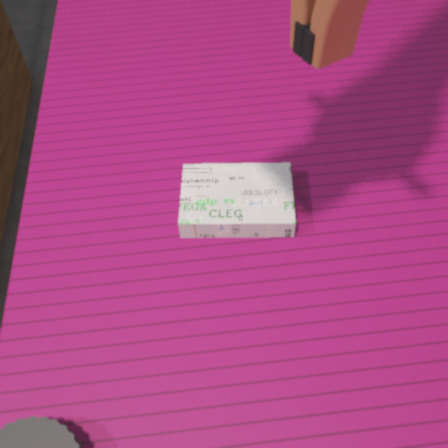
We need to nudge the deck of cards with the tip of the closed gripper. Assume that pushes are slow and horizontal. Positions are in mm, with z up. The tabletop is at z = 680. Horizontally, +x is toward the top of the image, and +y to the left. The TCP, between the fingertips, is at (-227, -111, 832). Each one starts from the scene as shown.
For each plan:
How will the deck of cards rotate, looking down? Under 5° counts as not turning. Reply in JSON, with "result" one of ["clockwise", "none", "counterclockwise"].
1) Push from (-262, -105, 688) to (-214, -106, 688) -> {"result": "counterclockwise"}
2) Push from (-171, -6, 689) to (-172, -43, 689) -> {"result": "clockwise"}
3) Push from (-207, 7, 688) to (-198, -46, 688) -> {"result": "none"}
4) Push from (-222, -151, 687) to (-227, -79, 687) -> {"result": "clockwise"}
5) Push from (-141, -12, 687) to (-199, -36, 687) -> {"result": "counterclockwise"}
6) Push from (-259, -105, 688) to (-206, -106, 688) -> {"result": "counterclockwise"}
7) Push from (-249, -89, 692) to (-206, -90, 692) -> {"result": "counterclockwise"}
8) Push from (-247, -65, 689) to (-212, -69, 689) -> {"result": "none"}
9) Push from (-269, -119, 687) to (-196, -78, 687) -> {"result": "counterclockwise"}
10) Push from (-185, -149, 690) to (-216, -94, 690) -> {"result": "clockwise"}
